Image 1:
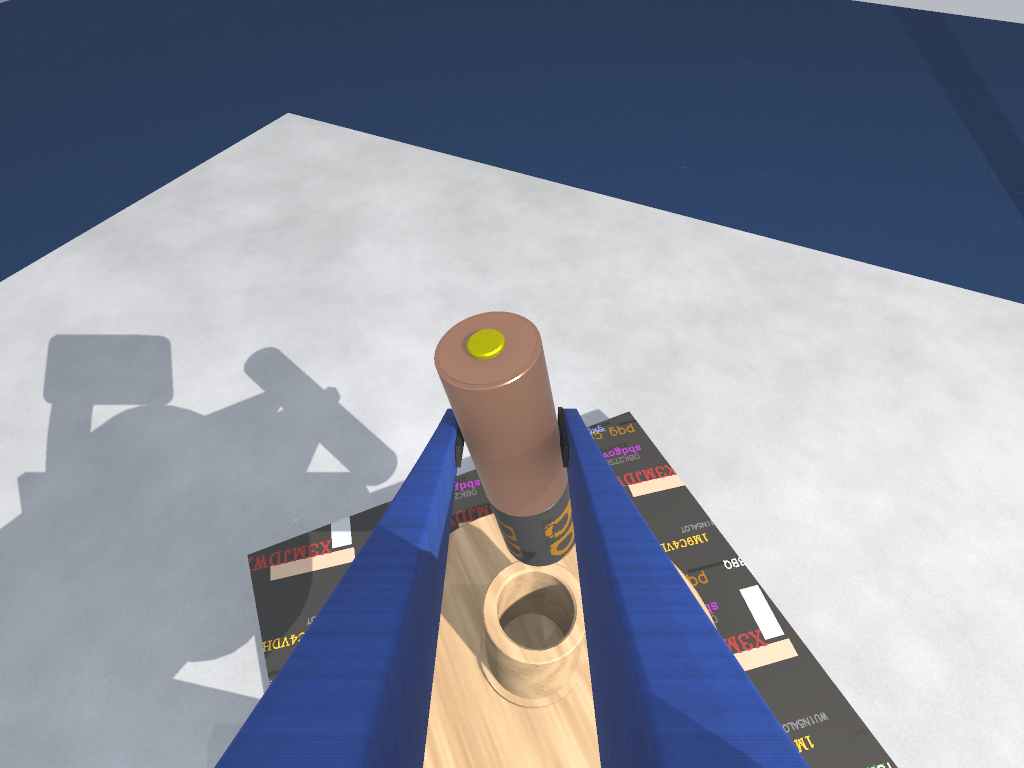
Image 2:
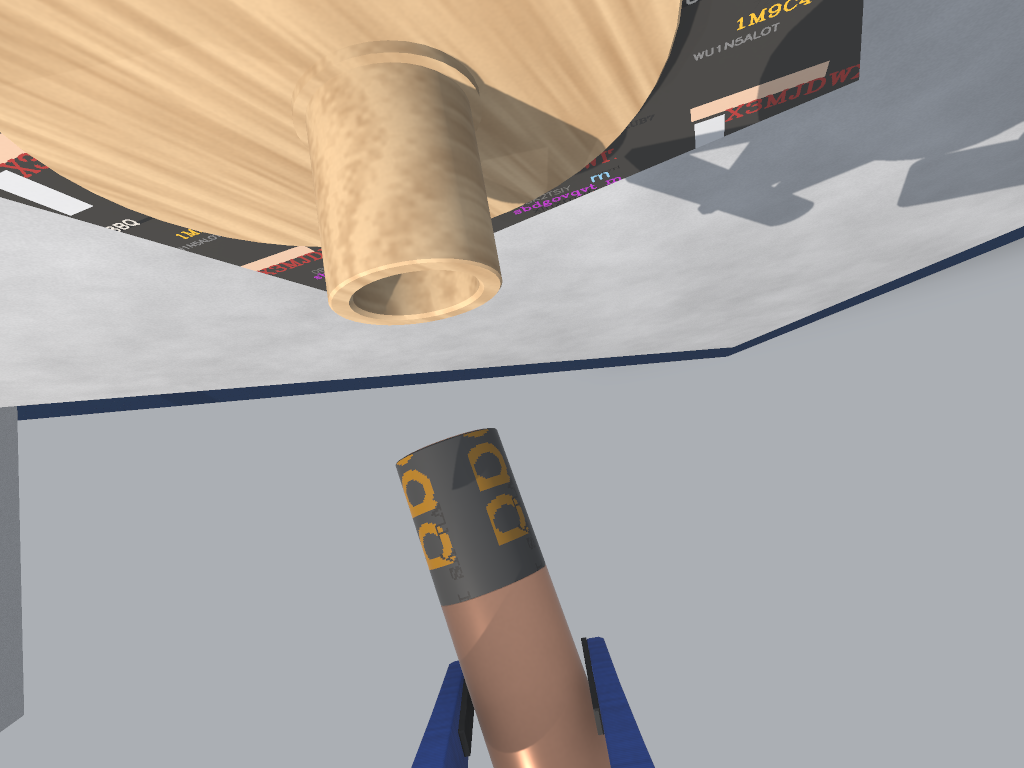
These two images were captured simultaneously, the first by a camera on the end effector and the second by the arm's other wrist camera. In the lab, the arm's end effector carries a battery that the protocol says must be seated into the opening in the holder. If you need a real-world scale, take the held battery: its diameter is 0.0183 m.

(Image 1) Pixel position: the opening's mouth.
[535, 607]
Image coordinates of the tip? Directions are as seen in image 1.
[540, 531]
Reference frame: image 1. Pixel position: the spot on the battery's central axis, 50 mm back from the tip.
[503, 403]
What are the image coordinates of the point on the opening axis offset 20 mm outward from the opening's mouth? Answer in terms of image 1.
[538, 575]
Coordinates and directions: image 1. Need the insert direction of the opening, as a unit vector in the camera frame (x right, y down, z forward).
[0.00, 0.66, 0.75]
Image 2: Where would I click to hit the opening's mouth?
[418, 297]
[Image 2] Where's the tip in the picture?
[446, 445]
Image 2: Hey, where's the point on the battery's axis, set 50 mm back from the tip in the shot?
[549, 746]
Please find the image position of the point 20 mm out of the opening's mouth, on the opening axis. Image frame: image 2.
[436, 416]
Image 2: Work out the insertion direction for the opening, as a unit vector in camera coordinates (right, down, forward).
[-0.18, -0.97, 0.19]
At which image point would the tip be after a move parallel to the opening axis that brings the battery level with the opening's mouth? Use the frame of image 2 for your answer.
[425, 315]
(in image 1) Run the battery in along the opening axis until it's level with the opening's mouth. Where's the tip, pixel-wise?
[537, 573]
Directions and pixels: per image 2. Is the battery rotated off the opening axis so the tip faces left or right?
Left
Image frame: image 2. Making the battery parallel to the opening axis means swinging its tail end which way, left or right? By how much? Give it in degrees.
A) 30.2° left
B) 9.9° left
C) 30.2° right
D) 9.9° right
B
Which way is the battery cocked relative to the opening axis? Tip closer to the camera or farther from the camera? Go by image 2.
Farther
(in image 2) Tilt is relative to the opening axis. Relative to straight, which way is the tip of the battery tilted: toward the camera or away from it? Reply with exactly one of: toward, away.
away
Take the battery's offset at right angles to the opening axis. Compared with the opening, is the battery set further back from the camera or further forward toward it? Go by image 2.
Further back
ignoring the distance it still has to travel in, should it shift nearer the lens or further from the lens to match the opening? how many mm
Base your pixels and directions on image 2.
nearer the lens, 10 mm
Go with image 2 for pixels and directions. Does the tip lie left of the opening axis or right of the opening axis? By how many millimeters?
Right, 1 mm
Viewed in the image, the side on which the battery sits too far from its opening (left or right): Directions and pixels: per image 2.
Right
